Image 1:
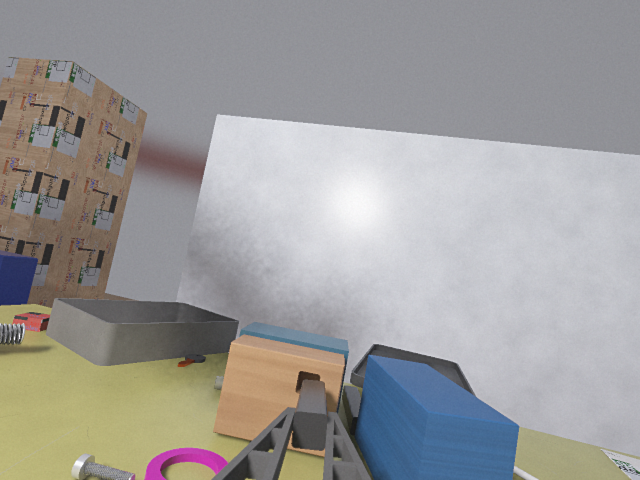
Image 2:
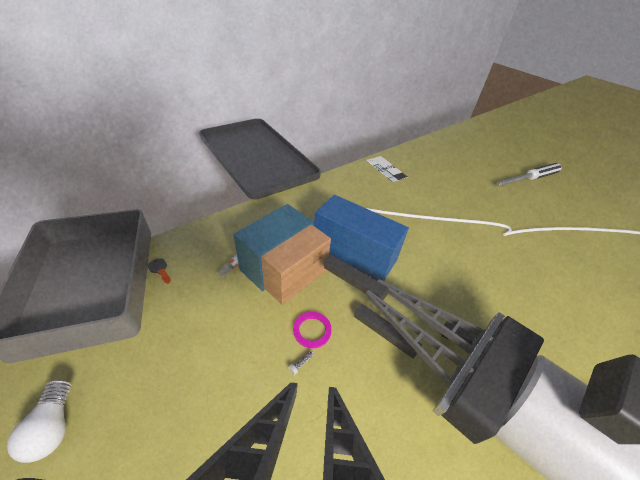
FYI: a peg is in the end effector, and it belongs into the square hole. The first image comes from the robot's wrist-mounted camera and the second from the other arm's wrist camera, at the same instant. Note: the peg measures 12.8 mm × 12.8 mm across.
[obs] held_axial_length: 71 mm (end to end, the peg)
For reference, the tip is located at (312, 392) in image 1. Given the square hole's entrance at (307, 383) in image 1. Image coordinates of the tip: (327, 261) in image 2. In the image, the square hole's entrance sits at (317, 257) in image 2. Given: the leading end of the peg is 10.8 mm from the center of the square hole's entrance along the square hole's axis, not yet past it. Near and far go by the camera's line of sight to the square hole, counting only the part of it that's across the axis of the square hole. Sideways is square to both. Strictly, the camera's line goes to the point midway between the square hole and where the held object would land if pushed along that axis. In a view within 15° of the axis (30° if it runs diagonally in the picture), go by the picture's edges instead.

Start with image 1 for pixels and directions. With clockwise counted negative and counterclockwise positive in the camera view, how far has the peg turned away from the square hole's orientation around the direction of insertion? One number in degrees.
+5°

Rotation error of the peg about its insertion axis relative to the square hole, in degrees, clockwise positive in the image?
-5

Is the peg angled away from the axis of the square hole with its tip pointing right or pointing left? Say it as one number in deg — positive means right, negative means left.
-1

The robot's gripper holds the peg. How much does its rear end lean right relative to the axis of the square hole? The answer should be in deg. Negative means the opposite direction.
1

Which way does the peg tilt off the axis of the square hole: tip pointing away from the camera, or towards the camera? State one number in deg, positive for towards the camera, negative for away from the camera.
-7

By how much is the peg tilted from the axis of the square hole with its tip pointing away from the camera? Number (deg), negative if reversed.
7

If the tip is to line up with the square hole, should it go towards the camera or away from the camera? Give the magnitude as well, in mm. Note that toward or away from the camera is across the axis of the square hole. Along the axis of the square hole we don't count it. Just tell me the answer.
0 mm
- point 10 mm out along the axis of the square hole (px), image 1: (306, 389)
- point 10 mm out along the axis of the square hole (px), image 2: (324, 262)
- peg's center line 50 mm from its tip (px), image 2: (366, 284)
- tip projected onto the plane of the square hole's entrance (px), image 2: (320, 255)
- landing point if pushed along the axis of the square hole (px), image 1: (314, 386)
